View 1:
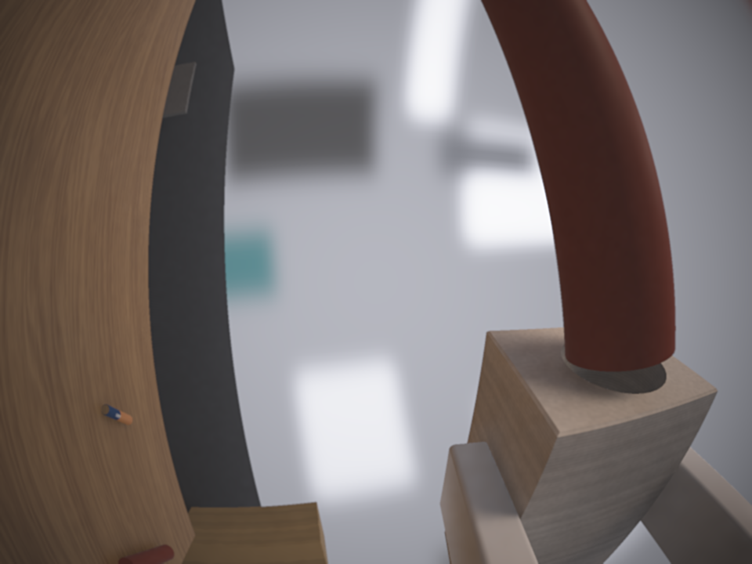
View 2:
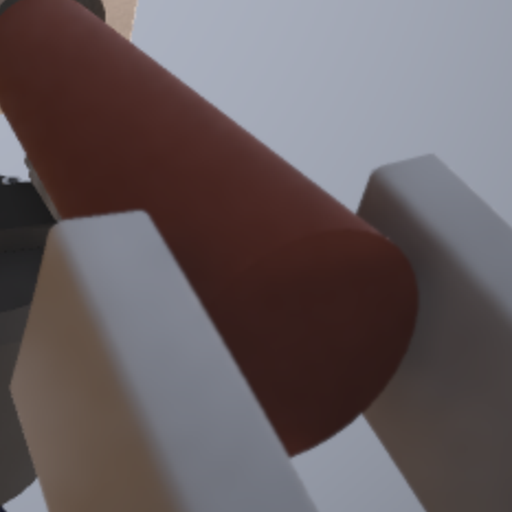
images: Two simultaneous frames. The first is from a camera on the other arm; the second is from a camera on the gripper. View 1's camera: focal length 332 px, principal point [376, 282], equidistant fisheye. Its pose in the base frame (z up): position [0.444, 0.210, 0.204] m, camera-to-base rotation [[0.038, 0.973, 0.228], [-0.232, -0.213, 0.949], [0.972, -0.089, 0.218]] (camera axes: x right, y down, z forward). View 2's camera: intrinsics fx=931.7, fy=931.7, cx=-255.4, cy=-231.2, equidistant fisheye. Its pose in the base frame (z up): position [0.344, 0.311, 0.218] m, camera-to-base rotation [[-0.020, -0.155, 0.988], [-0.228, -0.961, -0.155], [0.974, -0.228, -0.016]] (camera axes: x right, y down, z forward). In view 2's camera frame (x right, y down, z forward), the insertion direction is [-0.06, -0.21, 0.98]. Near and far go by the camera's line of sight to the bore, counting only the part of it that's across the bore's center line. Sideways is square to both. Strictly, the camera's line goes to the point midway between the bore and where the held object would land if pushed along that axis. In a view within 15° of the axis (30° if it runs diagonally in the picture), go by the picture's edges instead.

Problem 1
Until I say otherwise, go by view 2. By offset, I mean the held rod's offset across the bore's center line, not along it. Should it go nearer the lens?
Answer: Yes

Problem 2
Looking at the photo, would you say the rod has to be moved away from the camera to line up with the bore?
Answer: No

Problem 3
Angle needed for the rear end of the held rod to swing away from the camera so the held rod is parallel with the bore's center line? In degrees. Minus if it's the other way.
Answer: +18

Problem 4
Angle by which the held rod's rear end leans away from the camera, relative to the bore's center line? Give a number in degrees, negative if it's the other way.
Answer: -18
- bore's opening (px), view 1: [614, 360]
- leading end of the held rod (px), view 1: [620, 350]
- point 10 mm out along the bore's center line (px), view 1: [629, 305]
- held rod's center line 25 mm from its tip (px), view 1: [602, 191]
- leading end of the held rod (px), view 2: [43, 55]
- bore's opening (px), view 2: [46, 35]
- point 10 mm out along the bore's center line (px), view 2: [69, 66]
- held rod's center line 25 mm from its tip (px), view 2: [85, 103]
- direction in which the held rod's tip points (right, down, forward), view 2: [0.10, 0.05, 0.99]
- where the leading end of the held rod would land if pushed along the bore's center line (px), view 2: [36, 45]
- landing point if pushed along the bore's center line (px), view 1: [615, 366]
